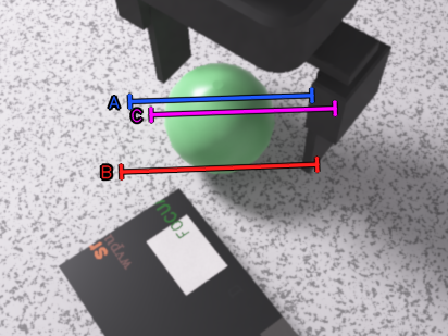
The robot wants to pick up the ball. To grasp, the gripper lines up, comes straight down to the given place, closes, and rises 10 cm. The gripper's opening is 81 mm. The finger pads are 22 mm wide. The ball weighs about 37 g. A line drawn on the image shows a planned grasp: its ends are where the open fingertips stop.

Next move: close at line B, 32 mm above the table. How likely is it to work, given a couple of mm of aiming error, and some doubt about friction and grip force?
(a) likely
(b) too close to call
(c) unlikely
c
